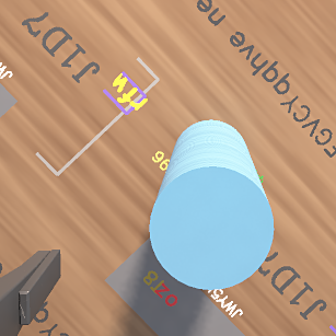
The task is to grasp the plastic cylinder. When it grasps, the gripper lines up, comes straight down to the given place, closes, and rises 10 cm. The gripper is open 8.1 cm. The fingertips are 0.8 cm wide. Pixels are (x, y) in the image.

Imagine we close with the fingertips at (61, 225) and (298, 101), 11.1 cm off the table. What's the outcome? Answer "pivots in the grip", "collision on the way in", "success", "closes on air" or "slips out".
closes on air
